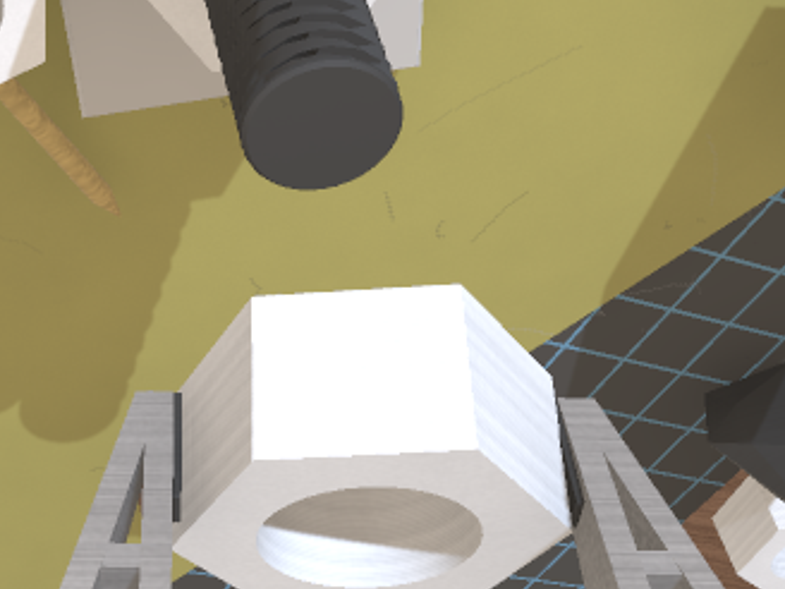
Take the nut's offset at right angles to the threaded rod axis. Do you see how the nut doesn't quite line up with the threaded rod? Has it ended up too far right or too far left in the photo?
It's ended up too far left.

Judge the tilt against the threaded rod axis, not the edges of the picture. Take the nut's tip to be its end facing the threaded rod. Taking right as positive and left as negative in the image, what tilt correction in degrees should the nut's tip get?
-10°

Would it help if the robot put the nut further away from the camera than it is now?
Yes

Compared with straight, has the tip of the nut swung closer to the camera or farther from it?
closer

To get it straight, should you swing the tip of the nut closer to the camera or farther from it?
farther

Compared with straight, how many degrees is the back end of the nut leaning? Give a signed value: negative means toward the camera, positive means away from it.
+5°
